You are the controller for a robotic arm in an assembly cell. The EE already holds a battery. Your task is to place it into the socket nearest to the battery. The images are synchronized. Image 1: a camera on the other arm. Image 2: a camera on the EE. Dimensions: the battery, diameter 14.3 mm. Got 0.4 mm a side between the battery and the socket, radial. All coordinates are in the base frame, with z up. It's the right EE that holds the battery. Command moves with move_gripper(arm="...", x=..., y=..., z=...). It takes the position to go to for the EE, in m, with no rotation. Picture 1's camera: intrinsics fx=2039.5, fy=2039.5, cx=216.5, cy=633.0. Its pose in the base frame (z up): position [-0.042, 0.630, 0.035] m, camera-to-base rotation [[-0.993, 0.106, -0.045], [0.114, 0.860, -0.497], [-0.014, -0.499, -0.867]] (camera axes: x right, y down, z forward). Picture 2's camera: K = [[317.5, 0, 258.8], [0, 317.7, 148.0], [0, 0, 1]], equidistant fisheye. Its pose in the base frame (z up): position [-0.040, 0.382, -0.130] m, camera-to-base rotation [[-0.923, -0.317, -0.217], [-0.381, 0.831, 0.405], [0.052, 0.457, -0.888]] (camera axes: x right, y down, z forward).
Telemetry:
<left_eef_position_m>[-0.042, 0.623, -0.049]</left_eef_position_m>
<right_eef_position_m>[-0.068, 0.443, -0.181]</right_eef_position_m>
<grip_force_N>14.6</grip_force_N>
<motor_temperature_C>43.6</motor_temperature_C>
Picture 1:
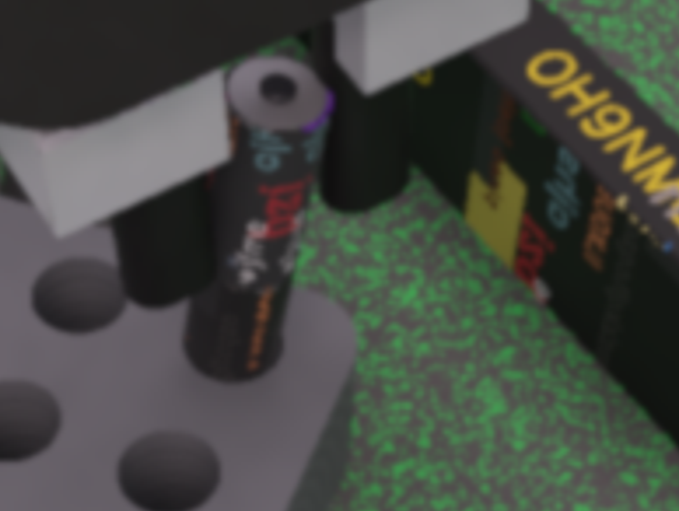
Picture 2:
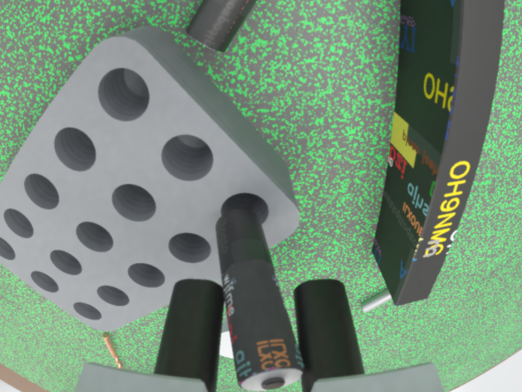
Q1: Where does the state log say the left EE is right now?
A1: [-0.042, 0.623, -0.049]
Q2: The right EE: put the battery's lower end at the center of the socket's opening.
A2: move_gripper(arm="right", x=-0.069, y=0.440, z=-0.184)
